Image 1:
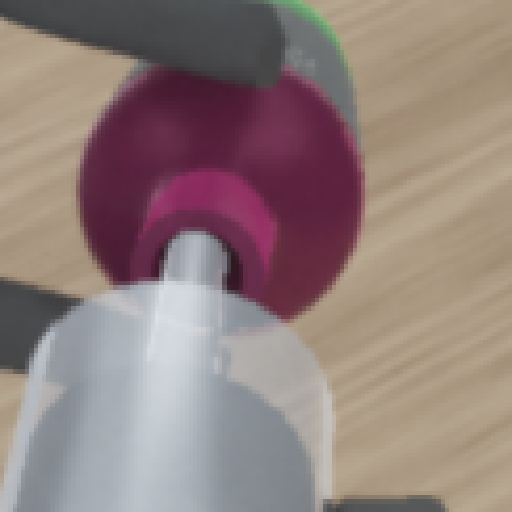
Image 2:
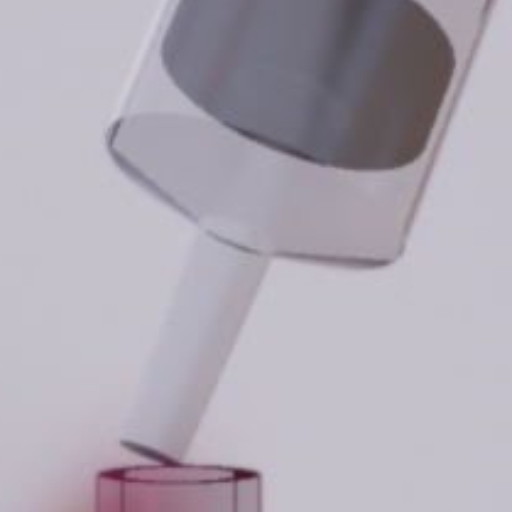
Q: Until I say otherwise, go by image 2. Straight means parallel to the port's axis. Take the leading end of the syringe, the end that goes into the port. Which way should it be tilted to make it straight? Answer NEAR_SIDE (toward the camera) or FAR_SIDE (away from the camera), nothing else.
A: FAR_SIDE
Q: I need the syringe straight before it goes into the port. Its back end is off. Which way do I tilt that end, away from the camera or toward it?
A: Toward the camera.
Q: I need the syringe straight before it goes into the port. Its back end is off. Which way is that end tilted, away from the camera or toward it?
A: Away from the camera.
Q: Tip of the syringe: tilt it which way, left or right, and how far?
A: 21° to the right
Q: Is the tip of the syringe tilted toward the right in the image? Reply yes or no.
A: no
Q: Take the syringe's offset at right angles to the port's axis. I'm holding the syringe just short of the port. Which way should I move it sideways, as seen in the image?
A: Right.
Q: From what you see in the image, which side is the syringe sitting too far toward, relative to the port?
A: The left
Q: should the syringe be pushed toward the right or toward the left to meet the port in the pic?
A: toward the right
